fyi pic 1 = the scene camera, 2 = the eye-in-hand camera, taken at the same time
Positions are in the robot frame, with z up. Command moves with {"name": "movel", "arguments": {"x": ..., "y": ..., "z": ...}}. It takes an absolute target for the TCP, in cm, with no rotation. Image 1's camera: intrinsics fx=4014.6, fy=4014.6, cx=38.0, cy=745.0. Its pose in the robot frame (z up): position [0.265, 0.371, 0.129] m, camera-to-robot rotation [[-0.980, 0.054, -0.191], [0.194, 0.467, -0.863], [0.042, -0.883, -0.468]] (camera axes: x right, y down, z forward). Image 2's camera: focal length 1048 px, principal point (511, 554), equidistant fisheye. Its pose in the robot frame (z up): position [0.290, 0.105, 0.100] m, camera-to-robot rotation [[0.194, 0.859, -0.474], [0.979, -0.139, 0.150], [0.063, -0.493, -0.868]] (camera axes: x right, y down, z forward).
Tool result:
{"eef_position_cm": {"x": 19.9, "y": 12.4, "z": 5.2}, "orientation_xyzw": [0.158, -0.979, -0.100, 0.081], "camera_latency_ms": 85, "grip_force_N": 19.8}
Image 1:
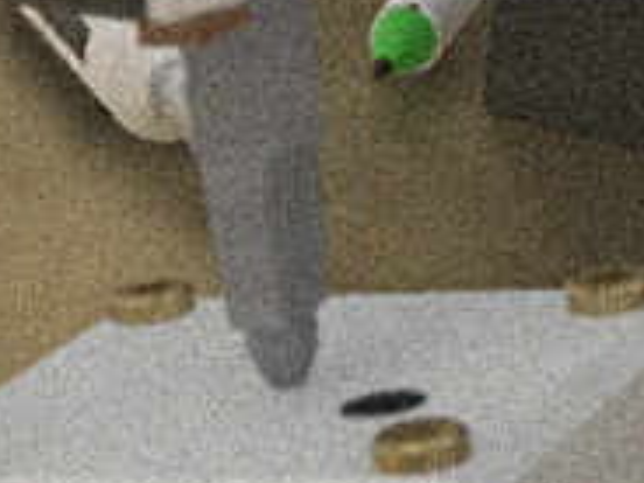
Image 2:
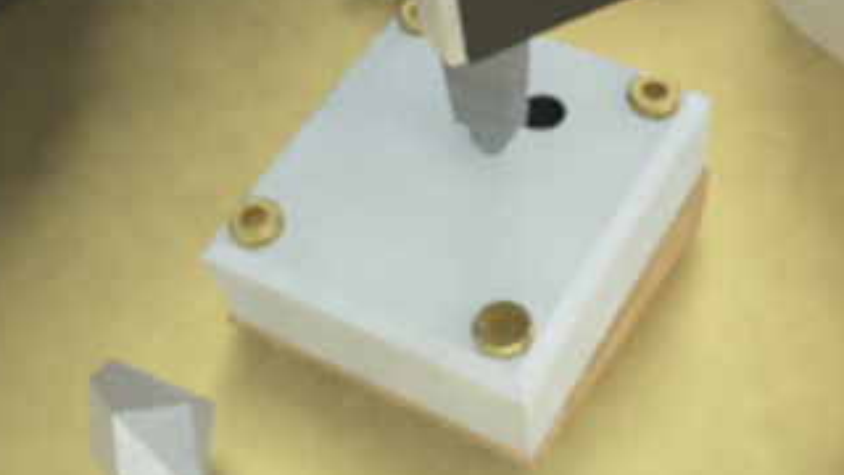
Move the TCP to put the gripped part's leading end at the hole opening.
{"name": "movel", "arguments": {"x": 19.4, "y": 13.1, "z": 5.3}}
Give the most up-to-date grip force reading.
19.8 N
